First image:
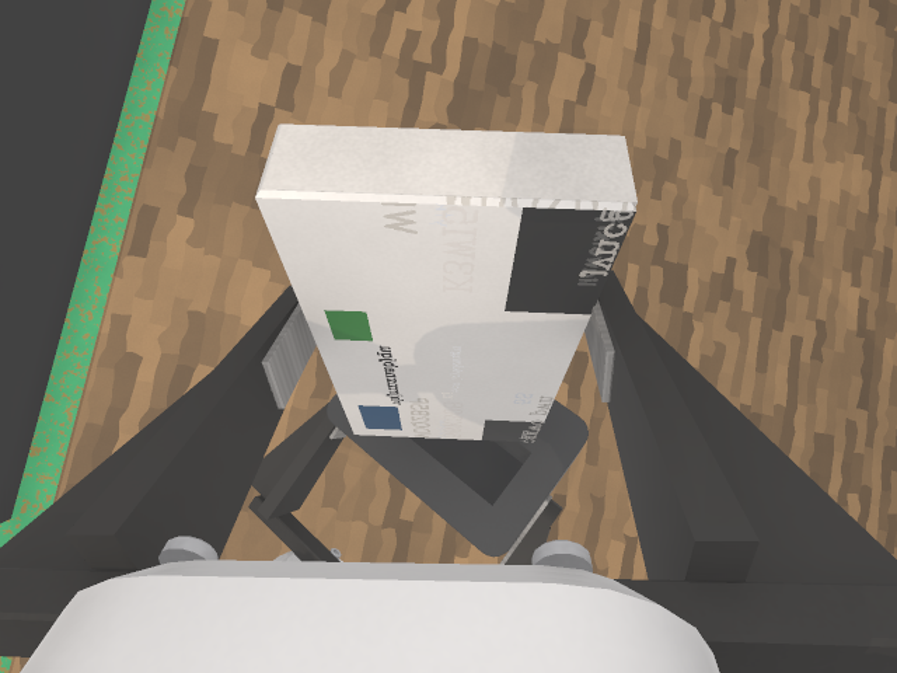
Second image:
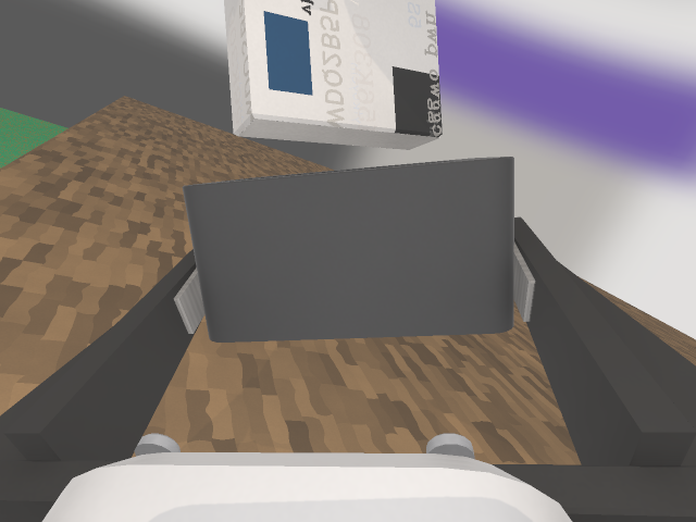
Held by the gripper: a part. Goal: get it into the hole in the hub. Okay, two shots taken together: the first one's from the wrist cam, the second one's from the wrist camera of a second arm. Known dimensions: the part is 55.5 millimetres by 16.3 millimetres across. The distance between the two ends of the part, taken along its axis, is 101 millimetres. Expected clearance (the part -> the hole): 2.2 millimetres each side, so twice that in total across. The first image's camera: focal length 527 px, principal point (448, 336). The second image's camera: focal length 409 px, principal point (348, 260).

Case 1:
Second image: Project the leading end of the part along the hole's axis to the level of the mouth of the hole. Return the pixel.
(347, 170)
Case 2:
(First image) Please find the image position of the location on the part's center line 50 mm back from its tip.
(446, 333)
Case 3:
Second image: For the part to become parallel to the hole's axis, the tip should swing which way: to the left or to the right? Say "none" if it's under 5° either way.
none
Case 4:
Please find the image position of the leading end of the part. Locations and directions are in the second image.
(344, 136)
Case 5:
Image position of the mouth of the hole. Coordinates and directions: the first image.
(439, 421)
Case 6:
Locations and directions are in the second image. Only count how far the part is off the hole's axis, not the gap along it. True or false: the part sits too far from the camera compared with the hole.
True
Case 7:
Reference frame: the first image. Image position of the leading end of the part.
(445, 414)
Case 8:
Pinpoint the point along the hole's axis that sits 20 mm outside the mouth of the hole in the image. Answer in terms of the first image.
(430, 406)
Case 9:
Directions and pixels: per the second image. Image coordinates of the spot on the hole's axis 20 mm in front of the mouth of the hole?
(330, 92)
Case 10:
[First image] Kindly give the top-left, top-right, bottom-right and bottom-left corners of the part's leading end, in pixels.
(362, 390), (531, 397), (533, 440), (356, 433)
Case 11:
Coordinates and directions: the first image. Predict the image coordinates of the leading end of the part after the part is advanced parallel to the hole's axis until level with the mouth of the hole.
(449, 420)
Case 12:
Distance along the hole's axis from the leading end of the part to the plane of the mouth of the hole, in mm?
8.8 mm
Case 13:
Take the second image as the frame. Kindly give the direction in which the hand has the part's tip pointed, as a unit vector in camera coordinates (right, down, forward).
[0.06, 1.00, 0.03]
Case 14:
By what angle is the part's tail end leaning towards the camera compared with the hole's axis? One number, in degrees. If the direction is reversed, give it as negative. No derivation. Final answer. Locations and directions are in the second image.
-11
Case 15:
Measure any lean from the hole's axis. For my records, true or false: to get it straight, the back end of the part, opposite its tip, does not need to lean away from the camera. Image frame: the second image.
True
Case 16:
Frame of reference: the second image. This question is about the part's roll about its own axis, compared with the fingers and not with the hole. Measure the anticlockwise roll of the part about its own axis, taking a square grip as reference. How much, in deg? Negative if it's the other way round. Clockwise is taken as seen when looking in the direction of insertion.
-1
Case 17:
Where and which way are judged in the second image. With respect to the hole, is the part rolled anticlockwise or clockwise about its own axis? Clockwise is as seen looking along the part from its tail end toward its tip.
Anticlockwise
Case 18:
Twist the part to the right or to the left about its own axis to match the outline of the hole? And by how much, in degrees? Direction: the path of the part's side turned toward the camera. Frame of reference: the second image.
Left, 37°
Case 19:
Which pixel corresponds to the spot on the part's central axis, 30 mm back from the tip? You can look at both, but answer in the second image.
(337, 24)
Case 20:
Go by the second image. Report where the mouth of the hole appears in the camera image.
(337, 171)
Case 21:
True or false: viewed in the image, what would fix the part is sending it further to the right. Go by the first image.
False
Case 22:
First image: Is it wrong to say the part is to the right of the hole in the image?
No
